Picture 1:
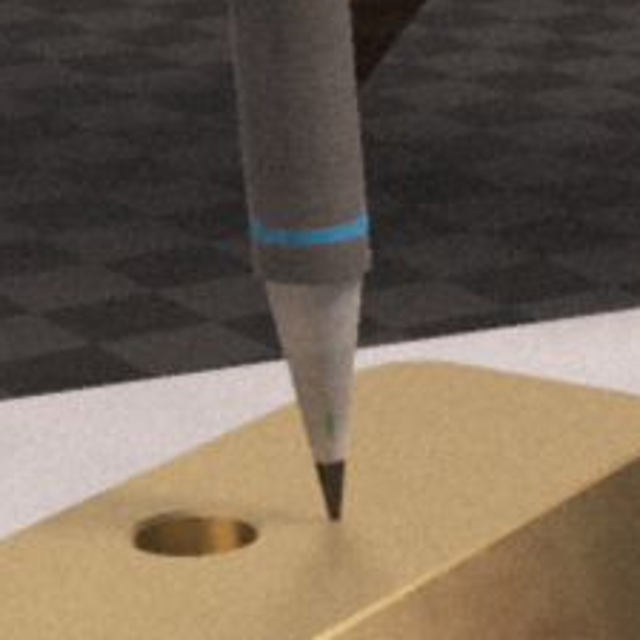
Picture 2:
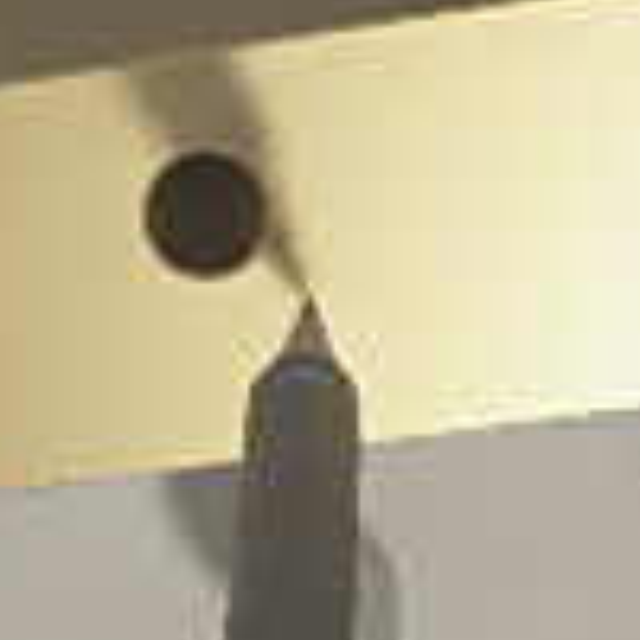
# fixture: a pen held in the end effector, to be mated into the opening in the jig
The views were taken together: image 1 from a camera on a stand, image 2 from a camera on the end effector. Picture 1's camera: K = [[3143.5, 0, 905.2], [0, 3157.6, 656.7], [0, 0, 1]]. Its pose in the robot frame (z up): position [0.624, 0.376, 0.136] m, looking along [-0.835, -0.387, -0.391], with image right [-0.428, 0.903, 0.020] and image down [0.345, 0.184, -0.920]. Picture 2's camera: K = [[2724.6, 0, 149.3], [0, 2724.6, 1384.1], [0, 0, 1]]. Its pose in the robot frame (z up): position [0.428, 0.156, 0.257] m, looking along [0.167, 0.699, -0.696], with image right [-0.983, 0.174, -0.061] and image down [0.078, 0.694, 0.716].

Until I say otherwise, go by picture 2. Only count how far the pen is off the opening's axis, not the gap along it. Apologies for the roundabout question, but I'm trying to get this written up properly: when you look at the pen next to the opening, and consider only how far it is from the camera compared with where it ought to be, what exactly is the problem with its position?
It's too far from the camera

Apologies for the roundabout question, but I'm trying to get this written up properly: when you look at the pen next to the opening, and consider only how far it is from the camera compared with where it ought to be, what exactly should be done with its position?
Move it closer to the camera

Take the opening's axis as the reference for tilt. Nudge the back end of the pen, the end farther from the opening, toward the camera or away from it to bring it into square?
Away from it
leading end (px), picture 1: [335, 518]
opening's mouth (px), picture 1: [195, 532]
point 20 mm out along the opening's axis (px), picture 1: [175, 266]
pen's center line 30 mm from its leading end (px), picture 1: [298, 114]
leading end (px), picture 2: [309, 304]
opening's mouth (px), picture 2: [205, 217]
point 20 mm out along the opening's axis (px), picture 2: [192, 337]
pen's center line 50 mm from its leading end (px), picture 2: [290, 619]
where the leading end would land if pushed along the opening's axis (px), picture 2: [309, 303]
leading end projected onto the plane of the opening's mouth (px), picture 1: [335, 520]
